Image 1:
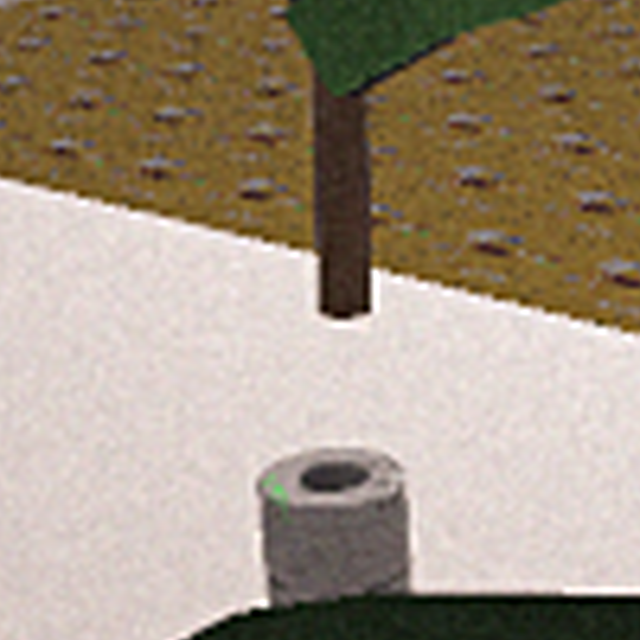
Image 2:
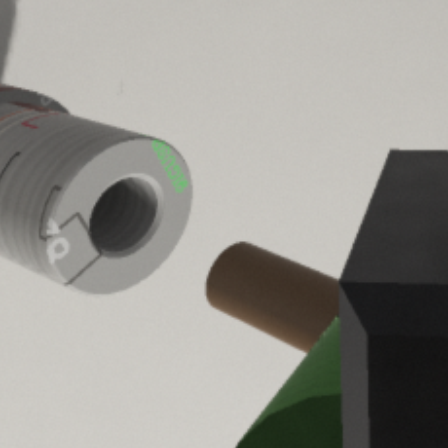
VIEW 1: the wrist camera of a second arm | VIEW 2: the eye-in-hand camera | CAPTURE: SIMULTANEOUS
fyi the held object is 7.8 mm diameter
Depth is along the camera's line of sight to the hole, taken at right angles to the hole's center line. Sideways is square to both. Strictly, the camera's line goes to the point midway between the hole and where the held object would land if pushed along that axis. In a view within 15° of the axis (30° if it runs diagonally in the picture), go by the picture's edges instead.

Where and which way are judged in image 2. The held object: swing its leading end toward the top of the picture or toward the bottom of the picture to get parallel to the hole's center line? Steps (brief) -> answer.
Leading end at (233, 275)
10 mm back along its center line: (294, 303)
If it were straight, that would be at (296, 299)
The difference has a component of 3.7 px toward the bottom of the picture
At about 10.07 px/mm, that's 3.7 / 10.07 = 0.4 mm
Its rear end leans asin(0.4 / 10) = 2° that way, so its leading end points toward the top of the picture
Answer: Down

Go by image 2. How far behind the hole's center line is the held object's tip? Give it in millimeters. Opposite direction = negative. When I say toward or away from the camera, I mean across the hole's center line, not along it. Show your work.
Image 2: leading end at (233, 275), hole at (127, 215)
Image 1: leading end at (344, 310), hole at (331, 476)
Let g be the gap along the axis, d the offset away from image 2's camera, and s the offset downward in image 2
s ≈ 2.2 mm
In image 2 it looks 13.6 mm out along the axis: 0.63 g + 0.78 d - 0.01 s = 13.6
In image 1 it looks 22.8 mm out along the axis: 0.92 g + 0.32 d + 0.23 s = 22.8
Solving: g = 25.3 mm, d = -2.9 mm
Answer: -2.9

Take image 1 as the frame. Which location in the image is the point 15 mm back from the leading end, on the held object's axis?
(342, 206)

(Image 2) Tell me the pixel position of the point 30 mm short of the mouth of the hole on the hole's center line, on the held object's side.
(286, 272)

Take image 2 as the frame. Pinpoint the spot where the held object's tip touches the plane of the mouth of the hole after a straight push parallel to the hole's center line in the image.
(102, 225)

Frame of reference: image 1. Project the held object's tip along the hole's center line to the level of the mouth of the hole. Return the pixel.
(355, 477)

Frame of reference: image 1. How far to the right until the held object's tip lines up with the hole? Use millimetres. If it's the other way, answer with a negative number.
-3.5
